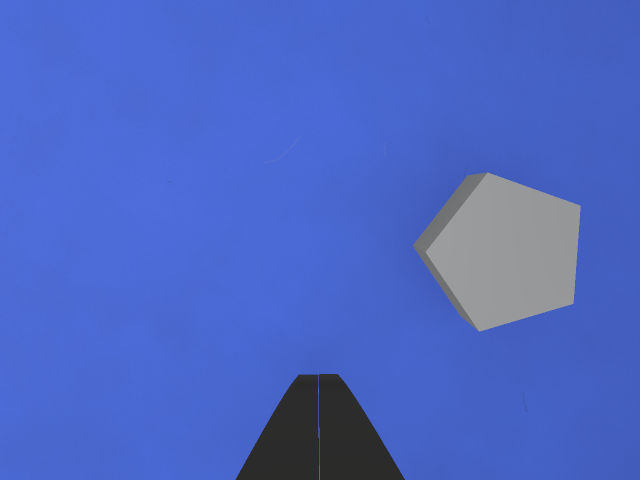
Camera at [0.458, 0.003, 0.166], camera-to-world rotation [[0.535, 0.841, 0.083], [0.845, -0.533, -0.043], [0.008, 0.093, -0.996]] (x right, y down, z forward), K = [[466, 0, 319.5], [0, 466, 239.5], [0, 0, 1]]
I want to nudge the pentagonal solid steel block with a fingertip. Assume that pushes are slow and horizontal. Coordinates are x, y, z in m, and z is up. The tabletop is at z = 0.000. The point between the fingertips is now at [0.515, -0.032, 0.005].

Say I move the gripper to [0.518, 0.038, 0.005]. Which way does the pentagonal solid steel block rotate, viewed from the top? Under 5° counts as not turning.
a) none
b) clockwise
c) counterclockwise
c

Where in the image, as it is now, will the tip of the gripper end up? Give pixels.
[490, 289]
